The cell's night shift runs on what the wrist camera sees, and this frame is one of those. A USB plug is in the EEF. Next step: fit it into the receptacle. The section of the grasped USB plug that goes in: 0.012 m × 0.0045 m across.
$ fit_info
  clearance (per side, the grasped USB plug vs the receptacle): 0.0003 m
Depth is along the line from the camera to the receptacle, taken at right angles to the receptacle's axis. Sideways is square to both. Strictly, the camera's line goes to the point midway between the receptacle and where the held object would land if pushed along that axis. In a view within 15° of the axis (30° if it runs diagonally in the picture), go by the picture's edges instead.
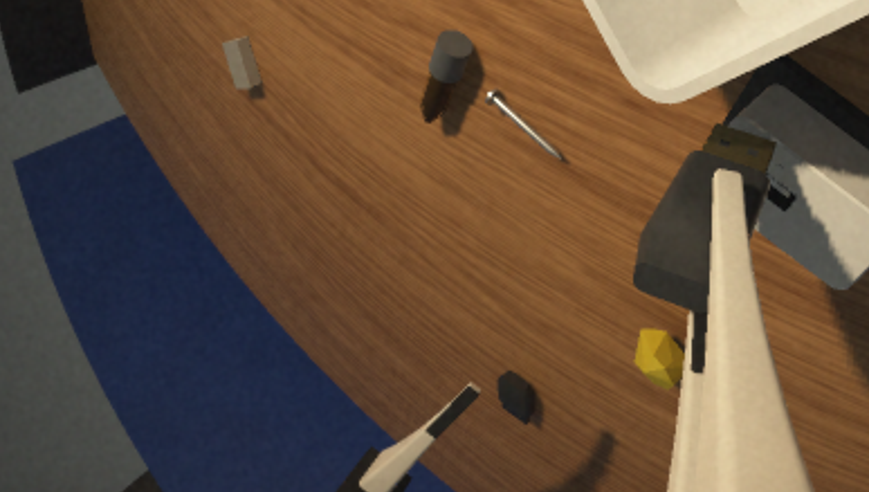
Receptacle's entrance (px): (766, 185)
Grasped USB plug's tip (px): (744, 141)
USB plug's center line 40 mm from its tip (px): (672, 288)
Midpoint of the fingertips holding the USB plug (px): (717, 209)
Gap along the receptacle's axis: 4.2 mm
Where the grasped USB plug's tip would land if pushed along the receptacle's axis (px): (753, 131)
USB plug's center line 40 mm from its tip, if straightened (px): (622, 258)
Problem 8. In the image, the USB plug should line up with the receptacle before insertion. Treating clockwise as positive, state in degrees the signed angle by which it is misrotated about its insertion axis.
-15°
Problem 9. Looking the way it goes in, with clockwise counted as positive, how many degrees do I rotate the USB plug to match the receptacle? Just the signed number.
+15
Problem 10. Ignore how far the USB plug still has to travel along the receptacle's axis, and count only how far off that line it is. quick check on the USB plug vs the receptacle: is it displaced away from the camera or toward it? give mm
toward the camera, 7.7 mm
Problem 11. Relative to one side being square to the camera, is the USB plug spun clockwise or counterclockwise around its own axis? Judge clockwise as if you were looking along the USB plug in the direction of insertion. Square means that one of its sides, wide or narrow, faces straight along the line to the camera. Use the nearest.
Counterclockwise
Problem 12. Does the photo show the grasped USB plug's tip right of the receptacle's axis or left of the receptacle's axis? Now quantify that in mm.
Left, 9.1 mm
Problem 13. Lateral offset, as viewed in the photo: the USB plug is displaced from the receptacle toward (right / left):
Left
